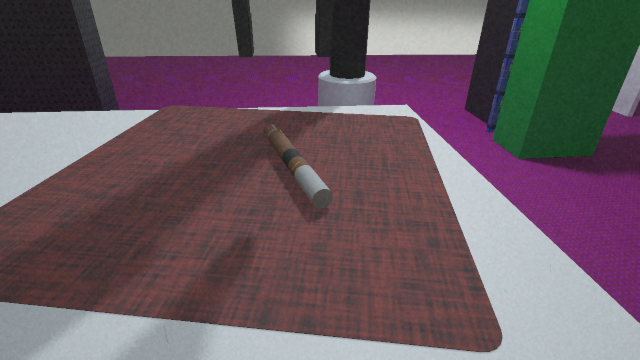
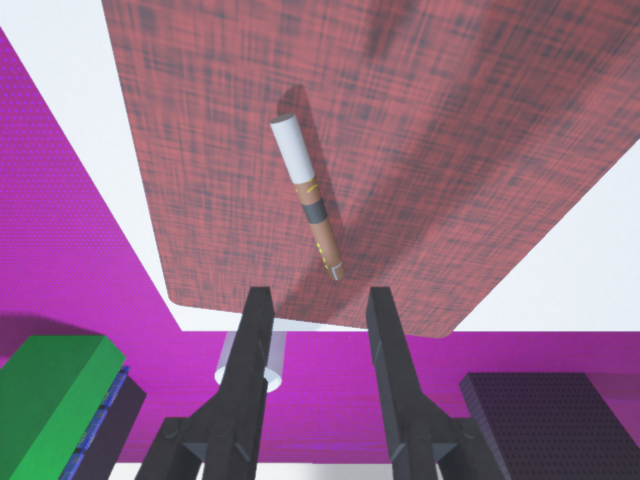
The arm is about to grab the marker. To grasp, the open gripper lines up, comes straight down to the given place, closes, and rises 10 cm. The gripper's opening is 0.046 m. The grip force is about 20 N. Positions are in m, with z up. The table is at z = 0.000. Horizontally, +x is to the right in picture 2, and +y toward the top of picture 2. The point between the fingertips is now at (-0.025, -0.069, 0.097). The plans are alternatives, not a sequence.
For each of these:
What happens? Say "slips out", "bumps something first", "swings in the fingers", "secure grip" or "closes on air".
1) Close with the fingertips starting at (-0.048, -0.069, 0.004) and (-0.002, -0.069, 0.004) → secure grip
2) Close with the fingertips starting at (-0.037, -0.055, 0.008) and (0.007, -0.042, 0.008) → bumps something first
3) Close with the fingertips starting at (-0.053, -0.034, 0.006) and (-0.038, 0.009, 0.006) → bumps something first
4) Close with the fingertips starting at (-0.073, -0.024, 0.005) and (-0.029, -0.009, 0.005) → secure grip
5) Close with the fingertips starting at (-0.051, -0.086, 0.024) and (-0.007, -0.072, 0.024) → closes on air
